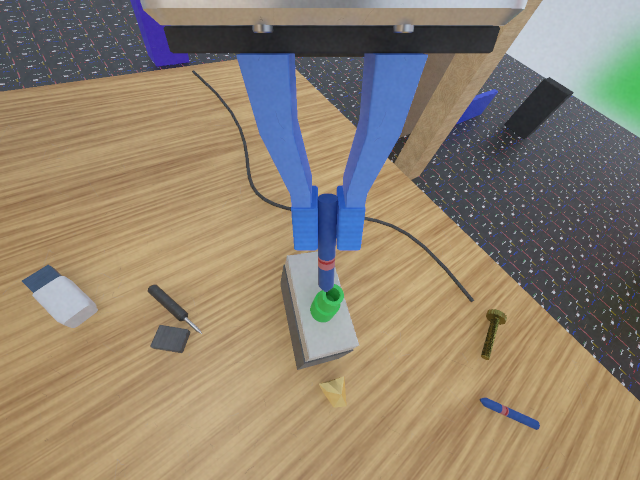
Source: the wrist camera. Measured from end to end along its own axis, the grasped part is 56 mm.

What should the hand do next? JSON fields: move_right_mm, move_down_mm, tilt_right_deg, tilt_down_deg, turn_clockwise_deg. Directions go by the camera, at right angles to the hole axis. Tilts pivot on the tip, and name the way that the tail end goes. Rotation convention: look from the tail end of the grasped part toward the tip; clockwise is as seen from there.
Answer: {"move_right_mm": 11.1, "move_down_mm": -9.1, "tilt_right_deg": 10, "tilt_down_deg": 20, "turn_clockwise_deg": 0}

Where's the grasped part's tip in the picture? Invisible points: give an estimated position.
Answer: (325, 290)

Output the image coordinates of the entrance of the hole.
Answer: (333, 294)

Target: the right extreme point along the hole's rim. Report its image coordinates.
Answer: (340, 294)

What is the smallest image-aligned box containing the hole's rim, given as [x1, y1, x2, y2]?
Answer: [325, 287, 340, 301]

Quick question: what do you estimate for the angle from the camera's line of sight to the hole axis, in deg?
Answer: 23.9

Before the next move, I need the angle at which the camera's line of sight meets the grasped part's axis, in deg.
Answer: 41.0

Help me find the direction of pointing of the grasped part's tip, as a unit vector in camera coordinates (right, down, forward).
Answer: [0.00, 0.79, 0.62]

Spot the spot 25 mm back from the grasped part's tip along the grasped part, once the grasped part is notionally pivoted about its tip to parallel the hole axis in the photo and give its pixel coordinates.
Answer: (337, 271)

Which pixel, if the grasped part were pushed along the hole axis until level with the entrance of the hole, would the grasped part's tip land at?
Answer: (316, 306)

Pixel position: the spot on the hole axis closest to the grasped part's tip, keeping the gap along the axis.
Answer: (345, 276)
